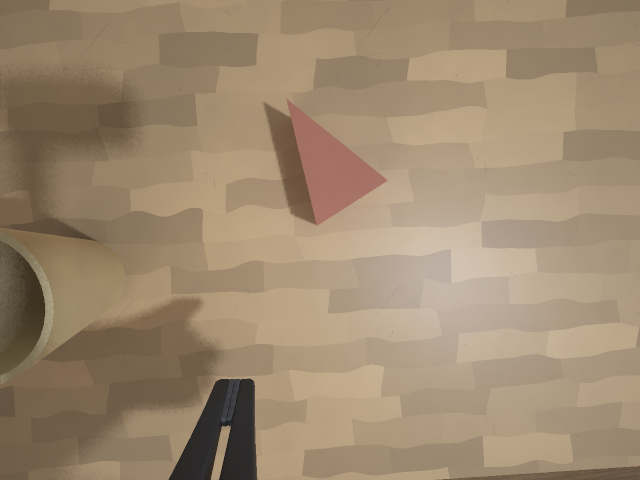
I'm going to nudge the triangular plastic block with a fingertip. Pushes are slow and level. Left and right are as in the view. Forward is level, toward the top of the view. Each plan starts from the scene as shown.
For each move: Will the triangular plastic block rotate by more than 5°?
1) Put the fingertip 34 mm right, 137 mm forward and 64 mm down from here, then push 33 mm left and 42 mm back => Yes.
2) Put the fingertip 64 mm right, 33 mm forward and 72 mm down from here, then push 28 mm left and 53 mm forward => Yes.
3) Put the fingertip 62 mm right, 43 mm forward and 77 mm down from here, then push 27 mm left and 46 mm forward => Yes.
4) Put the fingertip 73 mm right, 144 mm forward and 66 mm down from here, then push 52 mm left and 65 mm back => Yes.
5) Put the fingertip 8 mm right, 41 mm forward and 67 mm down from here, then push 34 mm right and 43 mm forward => Yes.
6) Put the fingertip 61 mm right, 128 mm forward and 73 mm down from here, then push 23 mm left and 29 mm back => Yes.
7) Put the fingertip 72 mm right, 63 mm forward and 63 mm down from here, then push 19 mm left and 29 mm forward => Yes.
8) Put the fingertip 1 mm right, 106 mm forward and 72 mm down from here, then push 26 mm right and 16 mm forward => Yes.
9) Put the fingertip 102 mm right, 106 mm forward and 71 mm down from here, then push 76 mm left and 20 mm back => Yes.
